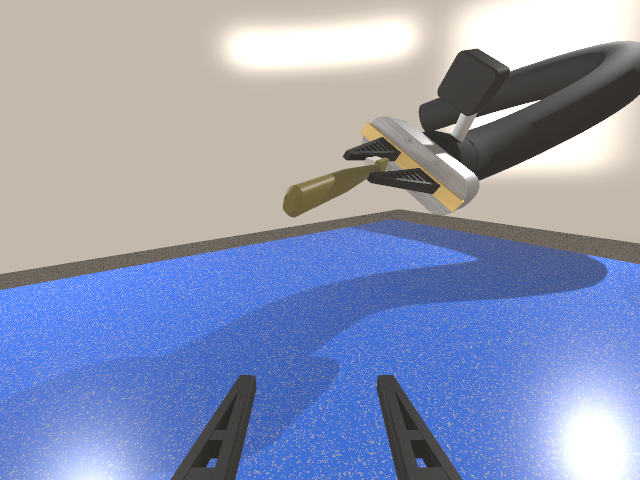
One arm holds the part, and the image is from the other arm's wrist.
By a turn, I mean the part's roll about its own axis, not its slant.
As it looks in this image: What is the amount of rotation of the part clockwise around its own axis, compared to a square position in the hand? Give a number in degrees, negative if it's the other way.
-18
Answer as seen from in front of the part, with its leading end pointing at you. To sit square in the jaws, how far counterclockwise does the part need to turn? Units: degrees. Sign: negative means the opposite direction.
-18
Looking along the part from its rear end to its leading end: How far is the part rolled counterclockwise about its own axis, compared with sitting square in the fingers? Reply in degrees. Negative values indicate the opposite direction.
-18
